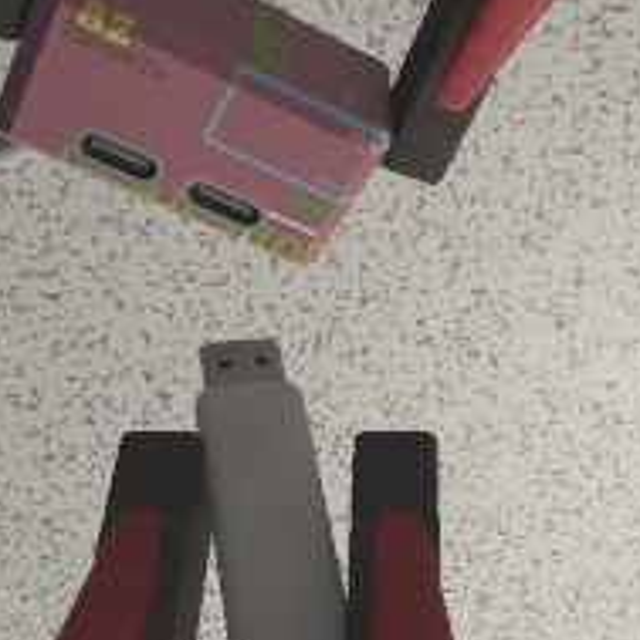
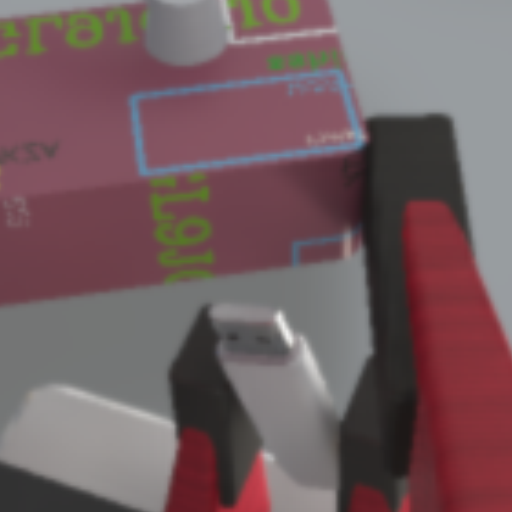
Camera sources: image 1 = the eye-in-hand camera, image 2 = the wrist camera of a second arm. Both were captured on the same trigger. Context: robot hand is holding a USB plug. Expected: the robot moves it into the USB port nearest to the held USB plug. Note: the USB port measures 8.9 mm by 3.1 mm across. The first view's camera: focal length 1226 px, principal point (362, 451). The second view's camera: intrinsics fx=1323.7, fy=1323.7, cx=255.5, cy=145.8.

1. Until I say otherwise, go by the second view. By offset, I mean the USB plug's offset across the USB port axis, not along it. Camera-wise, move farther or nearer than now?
Farther
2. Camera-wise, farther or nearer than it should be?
Nearer
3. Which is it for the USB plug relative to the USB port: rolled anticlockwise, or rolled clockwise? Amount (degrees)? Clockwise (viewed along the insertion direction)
Anticlockwise, 24 degrees
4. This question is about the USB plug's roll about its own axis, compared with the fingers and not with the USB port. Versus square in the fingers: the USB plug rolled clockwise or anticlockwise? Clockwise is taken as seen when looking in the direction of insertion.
Clockwise
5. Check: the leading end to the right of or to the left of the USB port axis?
Right
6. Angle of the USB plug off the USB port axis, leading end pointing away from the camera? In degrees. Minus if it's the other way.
-1
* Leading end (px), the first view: (239, 346)
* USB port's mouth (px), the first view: (224, 205)
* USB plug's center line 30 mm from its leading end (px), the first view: (283, 598)
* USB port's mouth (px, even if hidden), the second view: (196, 159)
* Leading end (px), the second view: (242, 313)
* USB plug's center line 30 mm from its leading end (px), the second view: (307, 441)
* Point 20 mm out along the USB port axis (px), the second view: (207, 284)
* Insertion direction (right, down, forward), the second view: [-0.03, -0.69, -0.72]
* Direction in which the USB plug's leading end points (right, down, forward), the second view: [-0.27, -0.64, -0.72]
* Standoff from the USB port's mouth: 24 mm
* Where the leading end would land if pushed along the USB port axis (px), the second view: (234, 165)
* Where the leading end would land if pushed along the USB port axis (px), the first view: (258, 208)
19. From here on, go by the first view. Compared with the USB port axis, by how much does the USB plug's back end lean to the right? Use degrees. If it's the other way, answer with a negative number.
14
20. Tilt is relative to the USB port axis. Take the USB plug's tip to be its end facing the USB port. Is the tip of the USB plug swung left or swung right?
It's swung left.
